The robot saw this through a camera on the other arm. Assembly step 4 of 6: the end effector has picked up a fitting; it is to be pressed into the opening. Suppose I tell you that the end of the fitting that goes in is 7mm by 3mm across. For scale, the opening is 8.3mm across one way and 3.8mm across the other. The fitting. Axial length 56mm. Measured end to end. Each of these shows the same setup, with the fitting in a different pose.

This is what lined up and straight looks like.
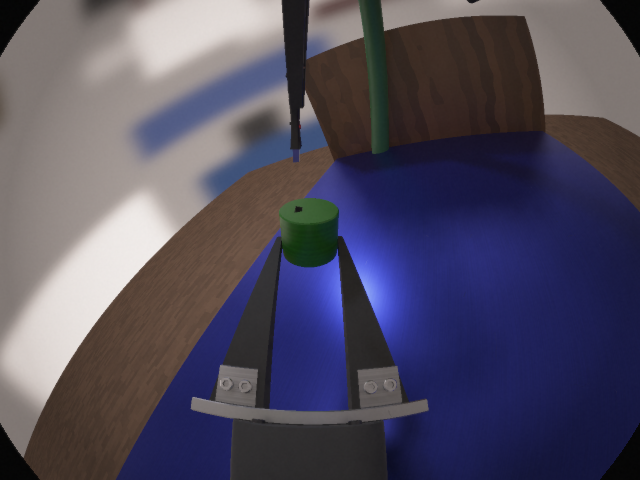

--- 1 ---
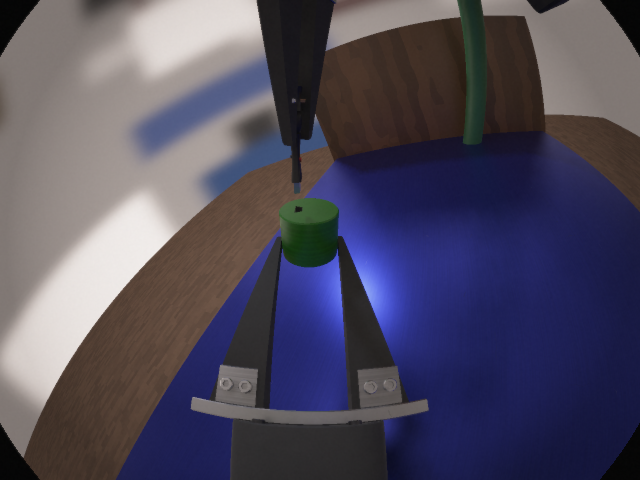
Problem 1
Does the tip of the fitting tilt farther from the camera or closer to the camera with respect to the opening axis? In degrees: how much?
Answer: 0°
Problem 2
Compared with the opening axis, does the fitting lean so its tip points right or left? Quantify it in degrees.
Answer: 0°
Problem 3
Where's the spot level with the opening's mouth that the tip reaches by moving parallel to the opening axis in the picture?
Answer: [298, 209]
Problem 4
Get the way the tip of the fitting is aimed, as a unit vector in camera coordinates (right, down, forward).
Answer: [0.00, 0.84, 0.55]

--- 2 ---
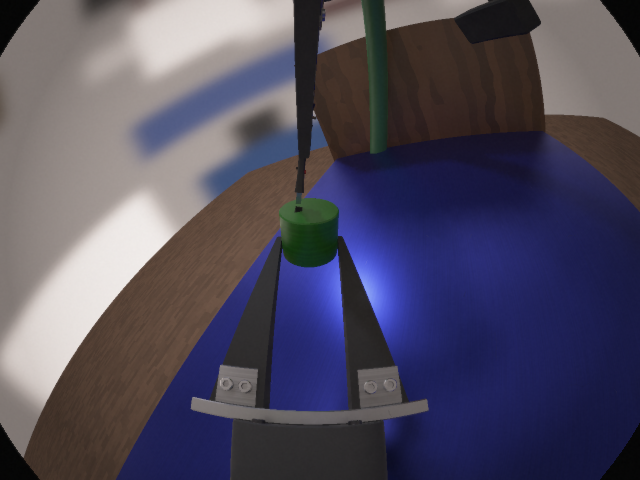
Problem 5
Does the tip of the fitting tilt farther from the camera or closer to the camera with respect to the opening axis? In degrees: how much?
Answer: Closer, 8°
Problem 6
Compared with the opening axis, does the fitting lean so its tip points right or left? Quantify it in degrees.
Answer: Left, 7°
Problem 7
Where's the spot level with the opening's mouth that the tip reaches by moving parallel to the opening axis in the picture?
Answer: [298, 207]
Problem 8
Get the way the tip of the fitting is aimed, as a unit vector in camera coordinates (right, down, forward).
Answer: [-0.10, 0.91, 0.41]

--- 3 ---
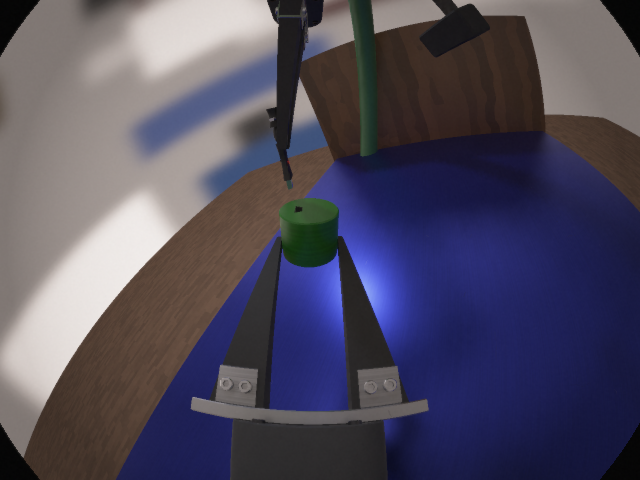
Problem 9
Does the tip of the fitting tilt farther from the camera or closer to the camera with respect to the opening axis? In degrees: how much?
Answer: Closer, 1°
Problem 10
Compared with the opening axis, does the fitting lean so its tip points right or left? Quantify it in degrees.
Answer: Right, 9°
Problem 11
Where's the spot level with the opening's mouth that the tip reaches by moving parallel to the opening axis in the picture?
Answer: [290, 189]
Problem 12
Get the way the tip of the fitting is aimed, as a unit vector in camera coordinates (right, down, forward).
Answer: [0.16, 0.83, 0.54]

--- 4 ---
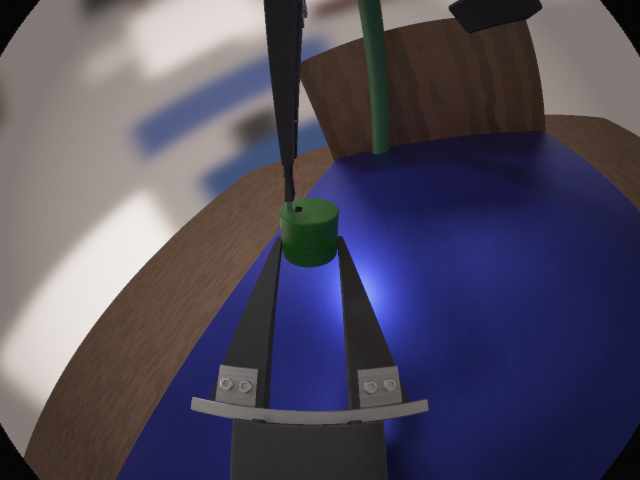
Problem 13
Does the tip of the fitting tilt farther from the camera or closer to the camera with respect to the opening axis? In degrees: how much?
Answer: 0°
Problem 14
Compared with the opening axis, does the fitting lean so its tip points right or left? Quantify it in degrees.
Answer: 0°
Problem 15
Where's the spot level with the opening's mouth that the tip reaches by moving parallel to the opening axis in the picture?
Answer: [290, 209]
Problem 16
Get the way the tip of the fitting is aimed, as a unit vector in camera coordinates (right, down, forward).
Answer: [0.00, 0.84, 0.55]

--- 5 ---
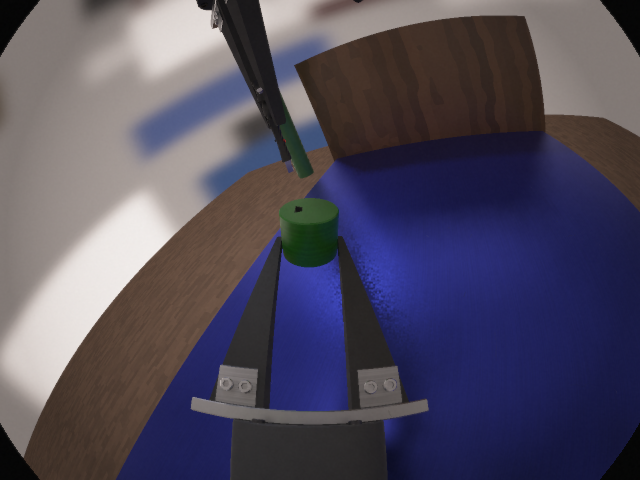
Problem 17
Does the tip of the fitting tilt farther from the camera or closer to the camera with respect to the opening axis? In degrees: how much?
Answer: Closer, 4°
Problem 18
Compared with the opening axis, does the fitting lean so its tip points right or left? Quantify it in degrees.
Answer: Right, 17°
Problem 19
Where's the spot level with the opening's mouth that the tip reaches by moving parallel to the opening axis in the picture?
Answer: [292, 201]
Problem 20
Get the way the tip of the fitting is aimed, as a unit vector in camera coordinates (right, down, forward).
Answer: [0.29, 0.82, 0.49]

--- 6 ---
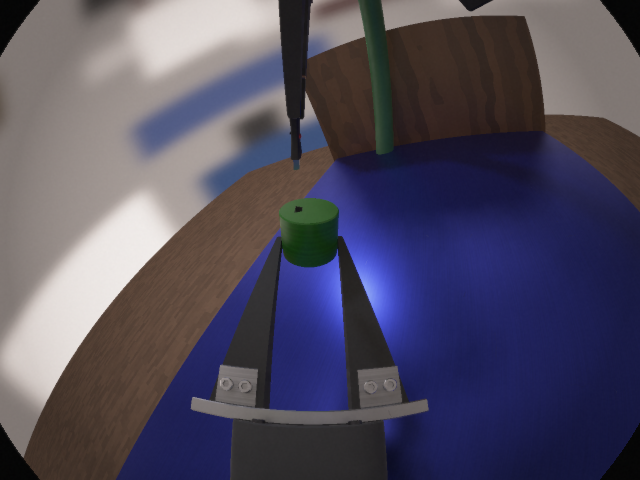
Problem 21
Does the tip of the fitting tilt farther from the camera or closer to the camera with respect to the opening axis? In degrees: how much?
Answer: Farther, 9°
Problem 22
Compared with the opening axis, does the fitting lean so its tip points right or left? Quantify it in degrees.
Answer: 0°
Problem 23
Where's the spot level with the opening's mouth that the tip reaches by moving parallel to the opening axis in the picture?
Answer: [298, 205]
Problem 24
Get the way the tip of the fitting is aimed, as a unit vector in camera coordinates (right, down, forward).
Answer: [-0.01, 0.73, 0.68]

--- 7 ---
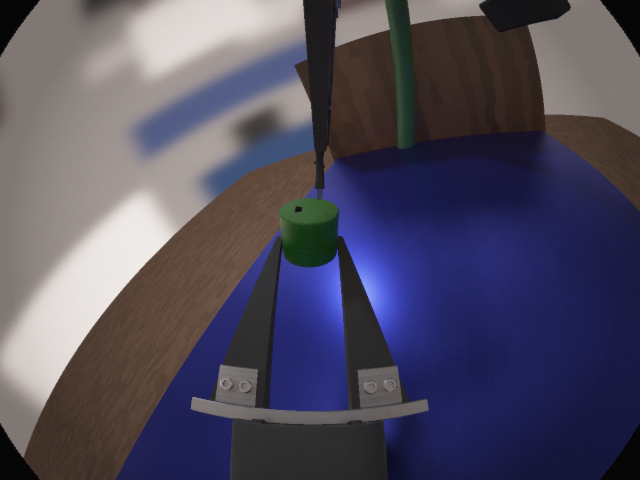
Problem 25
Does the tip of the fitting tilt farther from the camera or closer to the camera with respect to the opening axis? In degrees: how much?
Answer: Closer, 1°
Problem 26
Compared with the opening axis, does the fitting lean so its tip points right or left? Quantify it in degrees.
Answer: 0°
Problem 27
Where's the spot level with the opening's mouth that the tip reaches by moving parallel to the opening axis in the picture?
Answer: [319, 209]
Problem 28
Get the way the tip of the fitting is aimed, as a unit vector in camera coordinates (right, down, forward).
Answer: [0.00, 0.84, 0.54]
